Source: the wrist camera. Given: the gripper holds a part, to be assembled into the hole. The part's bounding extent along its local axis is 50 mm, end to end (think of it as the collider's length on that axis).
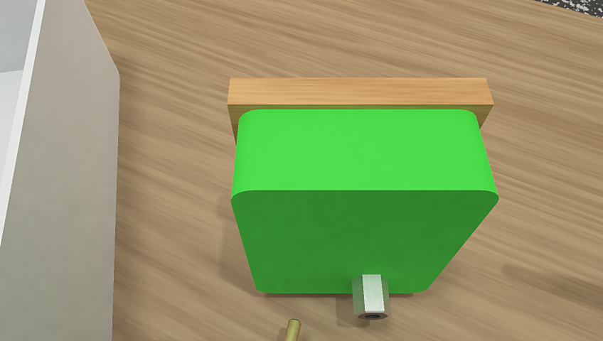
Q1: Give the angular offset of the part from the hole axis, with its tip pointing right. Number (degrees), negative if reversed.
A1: 13.0
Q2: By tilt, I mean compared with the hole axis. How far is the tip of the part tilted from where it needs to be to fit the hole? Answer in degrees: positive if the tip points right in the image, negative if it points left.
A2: +13.0°
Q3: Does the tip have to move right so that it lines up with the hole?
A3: Yes
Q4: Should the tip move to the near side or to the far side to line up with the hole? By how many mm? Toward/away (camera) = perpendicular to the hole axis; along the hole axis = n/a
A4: 1.4 mm to the near side
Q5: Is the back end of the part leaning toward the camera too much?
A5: Yes
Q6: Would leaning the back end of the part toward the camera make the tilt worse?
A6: Yes
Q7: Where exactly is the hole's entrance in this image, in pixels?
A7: (372, 316)
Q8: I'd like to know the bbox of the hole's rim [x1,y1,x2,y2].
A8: [364, 314, 380, 318]
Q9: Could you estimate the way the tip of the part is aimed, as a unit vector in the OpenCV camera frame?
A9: [0.24, -0.72, 0.65]
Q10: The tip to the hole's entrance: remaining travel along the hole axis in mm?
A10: 0.5 mm
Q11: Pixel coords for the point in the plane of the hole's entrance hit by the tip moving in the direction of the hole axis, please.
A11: (295, 318)
